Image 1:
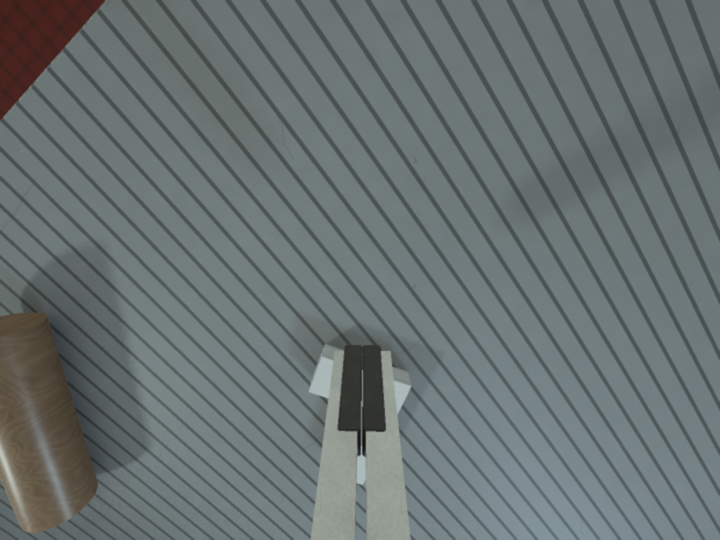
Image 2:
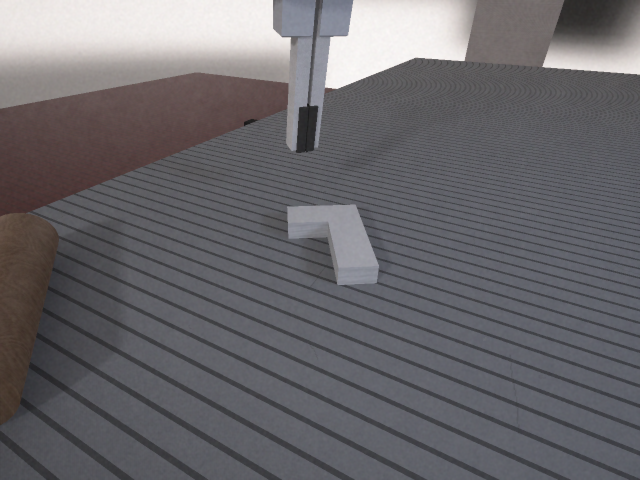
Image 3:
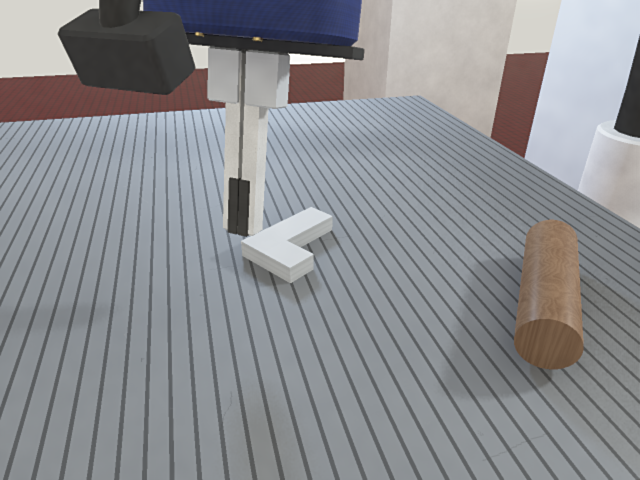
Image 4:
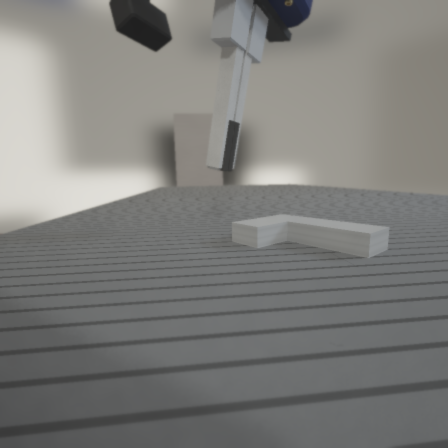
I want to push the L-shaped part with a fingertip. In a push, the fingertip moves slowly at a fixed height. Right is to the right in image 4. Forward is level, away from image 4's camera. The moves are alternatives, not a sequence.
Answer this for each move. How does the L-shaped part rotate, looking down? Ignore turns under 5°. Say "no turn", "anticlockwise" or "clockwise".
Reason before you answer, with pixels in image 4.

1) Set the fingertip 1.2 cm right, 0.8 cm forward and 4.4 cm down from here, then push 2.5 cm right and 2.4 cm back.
Center of mass: (301, 231)
Path: (236, 225) to (272, 230)
Looking along the push, its line passes 0.3 cm left of the center of mass.
That leaves almost no lever to turn it.
Answer: no turn

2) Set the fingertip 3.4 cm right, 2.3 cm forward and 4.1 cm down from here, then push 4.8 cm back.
Center of mass: (301, 231)
Path: (261, 218) to (270, 229)
Looking along the push, its line passes 1.8 cm right of the center of mass.
Pushing on the right turns it counterclockwise.
Answer: anticlockwise

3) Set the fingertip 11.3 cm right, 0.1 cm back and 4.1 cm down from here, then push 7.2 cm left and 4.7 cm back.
Center of mass: (301, 231)
Path: (368, 220) to (289, 236)
Looking along the push, its line passes 0.6 cm left of the center of mass.
Pushing on the left turns it clockwise.
Answer: clockwise

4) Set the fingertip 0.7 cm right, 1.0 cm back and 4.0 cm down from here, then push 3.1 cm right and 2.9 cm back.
Center of mass: (301, 231)
Path: (229, 224) to (280, 231)
Looking along the push, its line passes 1.3 cm right of the center of mass.
Pushing on the right turns it counterclockwise.
Answer: anticlockwise

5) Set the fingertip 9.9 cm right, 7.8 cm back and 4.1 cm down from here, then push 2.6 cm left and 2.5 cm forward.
Center of mass: (301, 231)
Path: (422, 246) to (345, 236)
Looking along the push, its line passes 0.1 cm left of the center of mass.
That leaves almost no lever to turn it.
Answer: no turn

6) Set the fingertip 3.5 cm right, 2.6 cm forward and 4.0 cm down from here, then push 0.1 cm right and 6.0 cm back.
Center of mass: (301, 231)
Path: (261, 216) to (276, 229)
Looking along the push, its line passes 1.6 cm right of the center of mass.
Pushing on the right turns it counterclockwise.
Answer: anticlockwise

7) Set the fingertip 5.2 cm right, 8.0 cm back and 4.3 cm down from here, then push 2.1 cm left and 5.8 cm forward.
Center of mass: (301, 231)
Path: (326, 254) to (264, 230)
Looking along the push, its line passes 1.7 cm left of the center of mass.
Pushing on the left turns it clockwise.
Answer: clockwise

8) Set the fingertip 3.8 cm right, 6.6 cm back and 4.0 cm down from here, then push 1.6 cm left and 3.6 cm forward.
Center of mass: (301, 231)
Path: (290, 241) to (253, 228)
Looking along the push, its line passes 2.6 cm left of the center of mass.
Pushing on the left turns it clockwise.
Answer: clockwise
